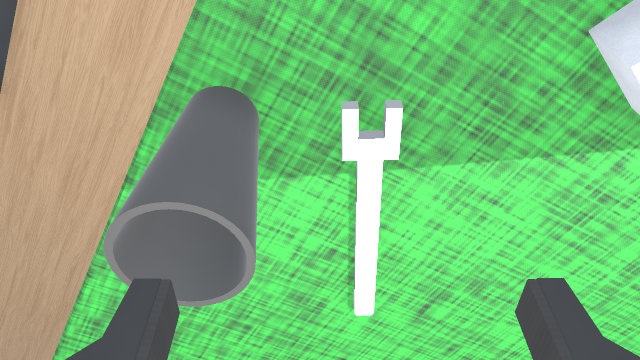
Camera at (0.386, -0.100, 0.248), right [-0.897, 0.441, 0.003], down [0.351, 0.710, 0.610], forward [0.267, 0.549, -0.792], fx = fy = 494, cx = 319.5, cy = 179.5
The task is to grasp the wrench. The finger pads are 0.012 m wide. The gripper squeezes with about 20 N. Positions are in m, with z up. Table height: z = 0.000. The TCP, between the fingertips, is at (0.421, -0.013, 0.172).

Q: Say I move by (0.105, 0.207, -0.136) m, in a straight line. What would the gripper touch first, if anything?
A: Nothing
